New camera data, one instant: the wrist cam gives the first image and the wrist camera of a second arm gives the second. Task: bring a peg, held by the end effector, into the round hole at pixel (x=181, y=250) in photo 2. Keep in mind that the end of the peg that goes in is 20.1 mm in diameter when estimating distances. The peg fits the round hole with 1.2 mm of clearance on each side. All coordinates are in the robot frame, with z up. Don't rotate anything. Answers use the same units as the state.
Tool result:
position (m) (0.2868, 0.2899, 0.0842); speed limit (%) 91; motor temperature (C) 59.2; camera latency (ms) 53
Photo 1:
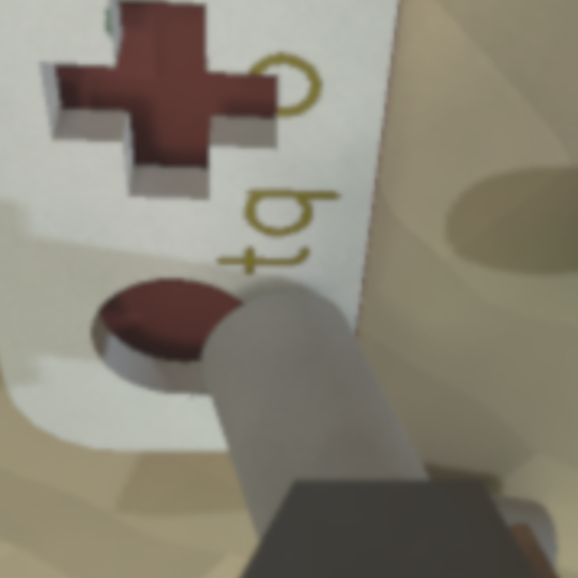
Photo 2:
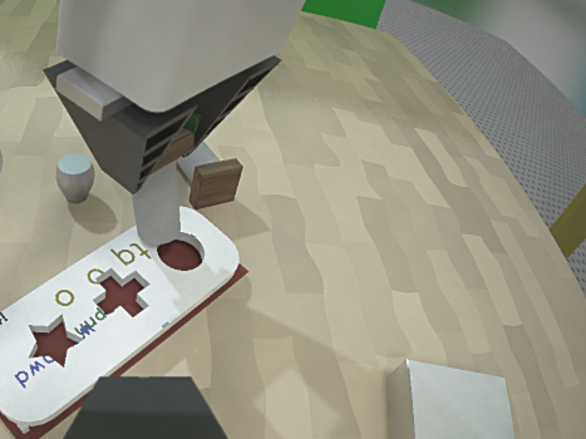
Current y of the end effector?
0.2899 m
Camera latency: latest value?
53 ms
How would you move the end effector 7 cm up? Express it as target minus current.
(0.0000, 0.0000, 0.0700)
